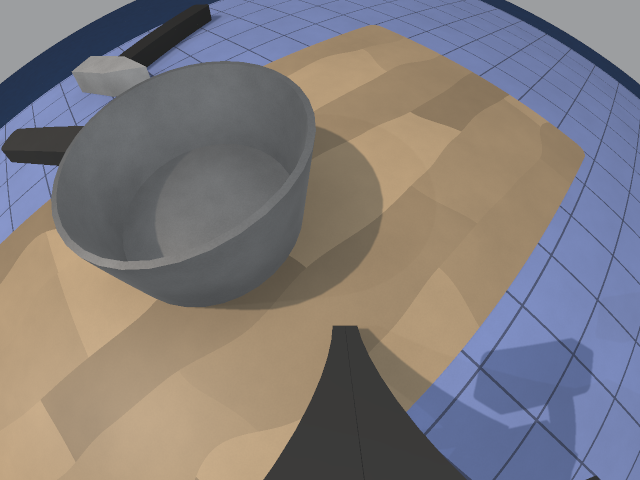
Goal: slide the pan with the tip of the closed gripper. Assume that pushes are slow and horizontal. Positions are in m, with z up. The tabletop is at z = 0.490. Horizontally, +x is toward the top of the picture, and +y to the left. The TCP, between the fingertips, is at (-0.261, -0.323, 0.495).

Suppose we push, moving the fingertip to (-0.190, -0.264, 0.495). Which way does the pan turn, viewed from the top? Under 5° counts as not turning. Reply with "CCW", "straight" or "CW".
CCW

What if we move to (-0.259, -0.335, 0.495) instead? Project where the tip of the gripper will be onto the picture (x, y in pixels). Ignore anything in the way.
(367, 333)
